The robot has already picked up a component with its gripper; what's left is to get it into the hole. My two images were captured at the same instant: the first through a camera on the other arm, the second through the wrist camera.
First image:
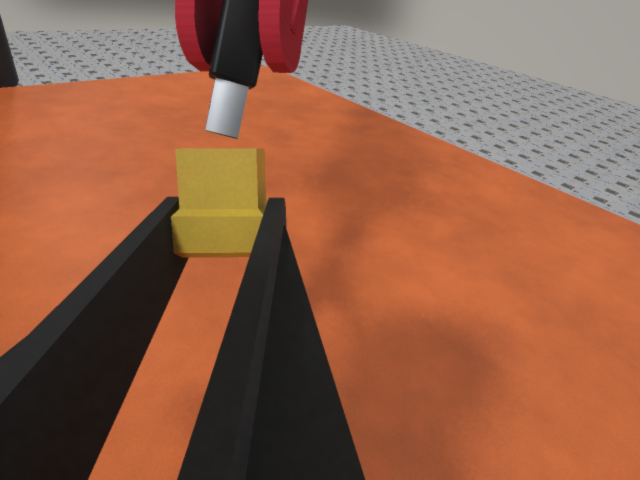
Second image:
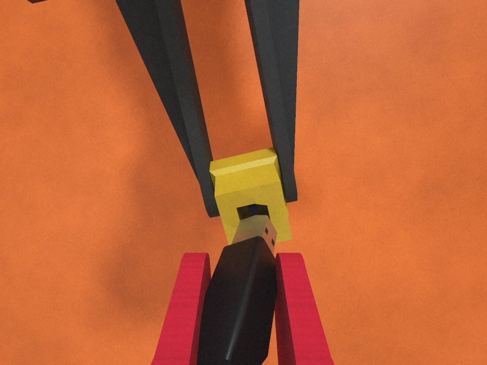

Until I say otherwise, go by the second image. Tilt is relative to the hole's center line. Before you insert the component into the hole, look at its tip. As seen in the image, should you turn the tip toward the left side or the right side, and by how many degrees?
The left side, 14.5 degrees

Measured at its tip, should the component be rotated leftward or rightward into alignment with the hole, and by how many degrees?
Leftward, 14.5°

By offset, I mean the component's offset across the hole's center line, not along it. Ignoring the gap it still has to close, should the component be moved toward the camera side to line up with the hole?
Yes

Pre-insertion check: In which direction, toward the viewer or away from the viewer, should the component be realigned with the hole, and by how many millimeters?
Toward the viewer, 1.1 mm

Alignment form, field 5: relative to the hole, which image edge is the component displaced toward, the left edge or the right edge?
Right edge

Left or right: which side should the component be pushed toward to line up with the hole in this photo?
left

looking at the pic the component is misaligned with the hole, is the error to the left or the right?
to the right

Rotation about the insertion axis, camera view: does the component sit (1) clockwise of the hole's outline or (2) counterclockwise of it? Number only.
2

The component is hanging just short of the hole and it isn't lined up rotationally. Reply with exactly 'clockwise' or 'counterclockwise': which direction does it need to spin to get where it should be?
clockwise

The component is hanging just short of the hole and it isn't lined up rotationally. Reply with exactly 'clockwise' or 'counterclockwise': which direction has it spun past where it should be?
counterclockwise
